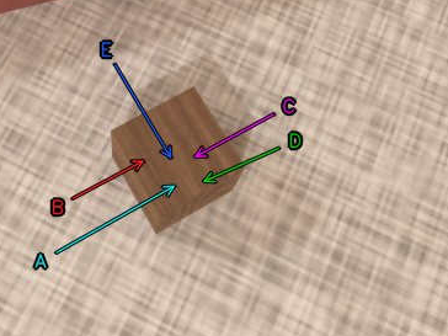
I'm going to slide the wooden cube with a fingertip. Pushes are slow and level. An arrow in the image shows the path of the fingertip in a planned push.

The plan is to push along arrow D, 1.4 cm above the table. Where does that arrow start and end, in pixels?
From (279, 148) to (204, 181)

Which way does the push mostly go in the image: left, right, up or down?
left

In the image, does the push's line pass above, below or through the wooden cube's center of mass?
Below it

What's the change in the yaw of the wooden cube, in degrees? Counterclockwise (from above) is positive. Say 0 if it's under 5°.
-18
